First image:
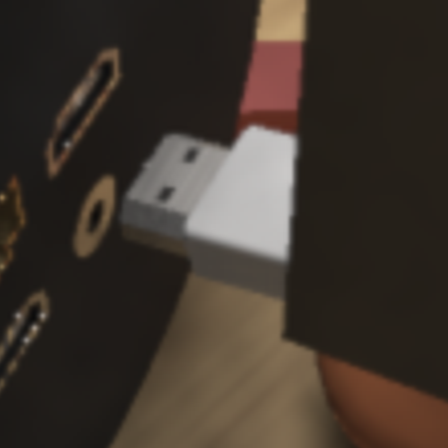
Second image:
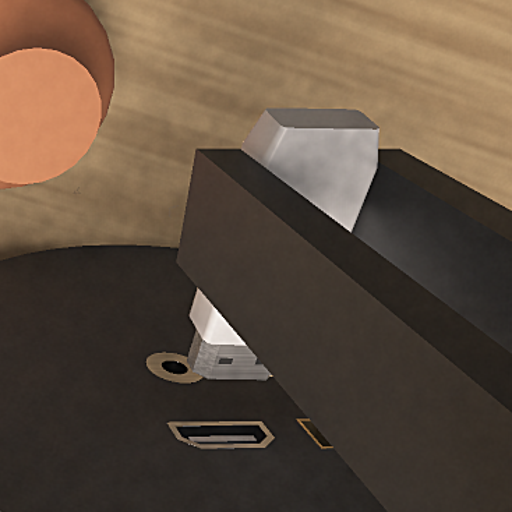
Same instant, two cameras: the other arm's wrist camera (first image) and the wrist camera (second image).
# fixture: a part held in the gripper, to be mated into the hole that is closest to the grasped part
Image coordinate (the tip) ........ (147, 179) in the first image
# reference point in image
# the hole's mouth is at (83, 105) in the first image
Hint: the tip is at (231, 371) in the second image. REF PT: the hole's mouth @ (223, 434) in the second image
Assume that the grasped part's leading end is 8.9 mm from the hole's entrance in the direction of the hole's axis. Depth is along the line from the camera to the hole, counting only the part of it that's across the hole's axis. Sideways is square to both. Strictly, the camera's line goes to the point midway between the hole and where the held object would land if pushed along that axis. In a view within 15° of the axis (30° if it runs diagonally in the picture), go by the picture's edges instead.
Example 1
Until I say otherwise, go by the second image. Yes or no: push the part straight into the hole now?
No. Swing the part's rear end 5° to the left and 7° further from the camera, pivoting on its tip. Move the part 1 mm to the right and 6 mm nearer to the camera. Then push it straight in.
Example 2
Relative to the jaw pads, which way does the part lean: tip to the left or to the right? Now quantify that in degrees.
1° left
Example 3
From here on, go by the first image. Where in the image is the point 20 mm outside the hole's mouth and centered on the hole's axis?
(248, 164)
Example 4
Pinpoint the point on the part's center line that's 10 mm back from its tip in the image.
(228, 201)
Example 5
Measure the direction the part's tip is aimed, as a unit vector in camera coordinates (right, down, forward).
[-0.89, -0.26, 0.37]
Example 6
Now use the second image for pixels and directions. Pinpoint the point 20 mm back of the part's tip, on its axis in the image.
(264, 277)
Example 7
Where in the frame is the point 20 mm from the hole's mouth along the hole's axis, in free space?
(244, 332)
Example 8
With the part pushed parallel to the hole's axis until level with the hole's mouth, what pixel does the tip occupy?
(222, 414)
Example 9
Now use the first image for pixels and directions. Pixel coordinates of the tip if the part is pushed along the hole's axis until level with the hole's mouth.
(76, 153)
